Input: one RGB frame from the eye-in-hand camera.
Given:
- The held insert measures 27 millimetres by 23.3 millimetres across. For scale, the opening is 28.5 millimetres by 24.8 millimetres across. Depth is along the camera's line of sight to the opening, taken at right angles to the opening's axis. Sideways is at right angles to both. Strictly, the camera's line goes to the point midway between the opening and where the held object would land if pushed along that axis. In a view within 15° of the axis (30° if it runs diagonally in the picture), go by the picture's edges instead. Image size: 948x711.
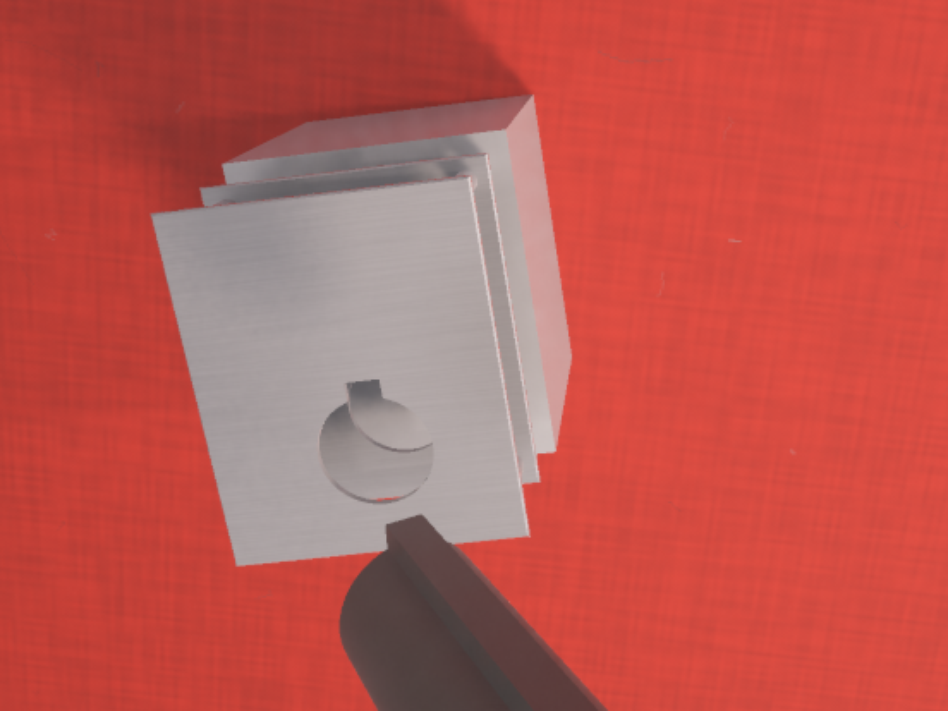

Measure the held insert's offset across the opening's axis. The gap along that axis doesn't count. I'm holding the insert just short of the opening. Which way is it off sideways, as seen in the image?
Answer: Right.
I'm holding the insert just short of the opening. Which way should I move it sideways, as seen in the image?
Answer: Left.
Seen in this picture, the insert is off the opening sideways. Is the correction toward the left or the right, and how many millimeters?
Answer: Toward the left, 17.5 mm
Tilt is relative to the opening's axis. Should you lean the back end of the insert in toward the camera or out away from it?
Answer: away
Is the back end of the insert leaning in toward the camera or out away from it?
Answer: toward
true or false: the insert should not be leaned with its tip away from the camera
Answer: true
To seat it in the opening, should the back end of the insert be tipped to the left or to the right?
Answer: left
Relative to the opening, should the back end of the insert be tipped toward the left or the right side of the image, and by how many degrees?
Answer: Toward the left side, 27 degrees
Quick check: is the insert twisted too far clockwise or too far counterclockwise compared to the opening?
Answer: clockwise
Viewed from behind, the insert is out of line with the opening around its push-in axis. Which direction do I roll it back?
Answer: Counterclockwise
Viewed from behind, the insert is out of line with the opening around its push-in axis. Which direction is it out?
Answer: Clockwise
